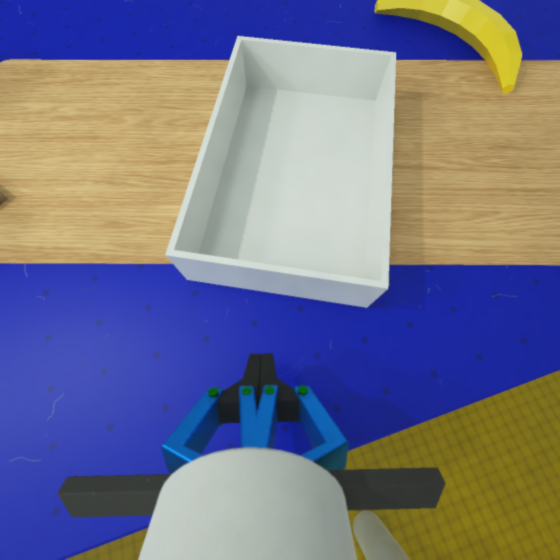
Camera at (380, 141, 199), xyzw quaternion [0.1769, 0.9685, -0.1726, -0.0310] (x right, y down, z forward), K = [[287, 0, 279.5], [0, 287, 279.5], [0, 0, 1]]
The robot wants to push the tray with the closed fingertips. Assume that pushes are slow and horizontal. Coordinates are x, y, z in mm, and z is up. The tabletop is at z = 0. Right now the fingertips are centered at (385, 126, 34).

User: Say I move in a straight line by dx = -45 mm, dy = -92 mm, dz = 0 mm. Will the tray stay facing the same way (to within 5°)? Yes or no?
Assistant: Yes

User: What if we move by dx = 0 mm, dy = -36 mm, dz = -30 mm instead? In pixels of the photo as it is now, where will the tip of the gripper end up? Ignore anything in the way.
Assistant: (247, 316)
